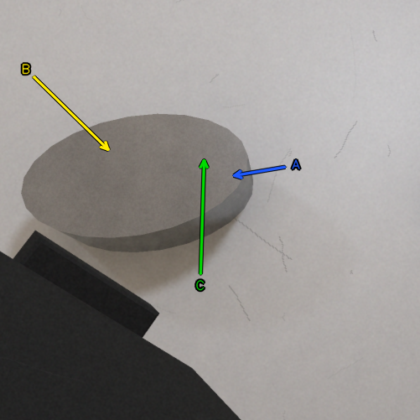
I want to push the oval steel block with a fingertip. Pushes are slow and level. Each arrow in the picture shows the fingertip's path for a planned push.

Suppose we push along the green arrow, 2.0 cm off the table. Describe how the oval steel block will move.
It slides, and turns counterclockwise by about 35° (seen from above).
